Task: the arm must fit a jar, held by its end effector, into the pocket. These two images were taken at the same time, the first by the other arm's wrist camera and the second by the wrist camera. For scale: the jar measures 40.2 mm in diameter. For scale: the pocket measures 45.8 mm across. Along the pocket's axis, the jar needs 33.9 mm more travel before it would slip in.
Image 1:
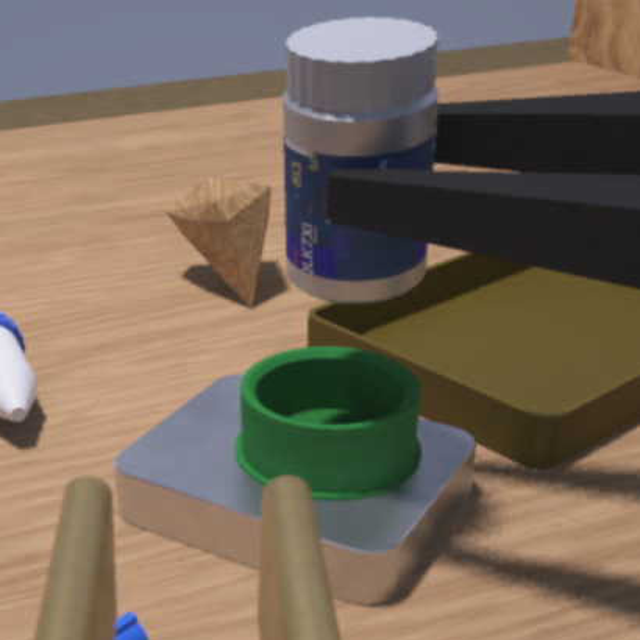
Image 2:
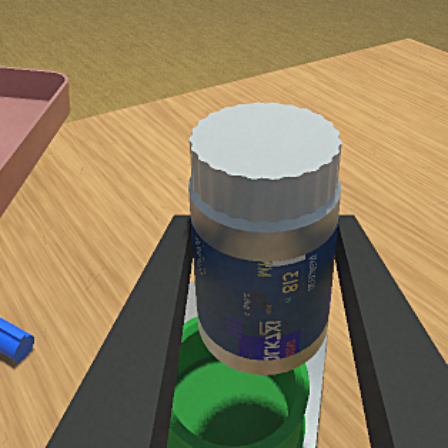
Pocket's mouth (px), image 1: (329, 384)
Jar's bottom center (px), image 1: (355, 273)
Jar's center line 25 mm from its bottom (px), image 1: (357, 192)
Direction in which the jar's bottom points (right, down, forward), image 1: [0.08, 0.79, 0.61]
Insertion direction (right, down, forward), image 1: [0.03, 0.85, 0.53]
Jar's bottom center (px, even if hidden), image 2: (262, 319)
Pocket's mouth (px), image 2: (232, 373)
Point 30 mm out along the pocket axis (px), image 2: (240, 314)
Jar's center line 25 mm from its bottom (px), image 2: (263, 258)
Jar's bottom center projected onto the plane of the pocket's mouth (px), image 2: (250, 387)
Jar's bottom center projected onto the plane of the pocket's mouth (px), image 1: (349, 377)
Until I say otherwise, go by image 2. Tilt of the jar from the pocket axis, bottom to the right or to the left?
Right
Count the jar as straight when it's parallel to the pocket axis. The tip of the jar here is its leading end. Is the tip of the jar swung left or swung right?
It's swung right.
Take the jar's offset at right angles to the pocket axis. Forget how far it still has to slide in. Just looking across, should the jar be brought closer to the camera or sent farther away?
farther away
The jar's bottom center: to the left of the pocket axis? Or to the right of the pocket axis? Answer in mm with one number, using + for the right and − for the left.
+7
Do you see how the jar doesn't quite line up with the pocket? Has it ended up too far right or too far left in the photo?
It's ended up too far right.
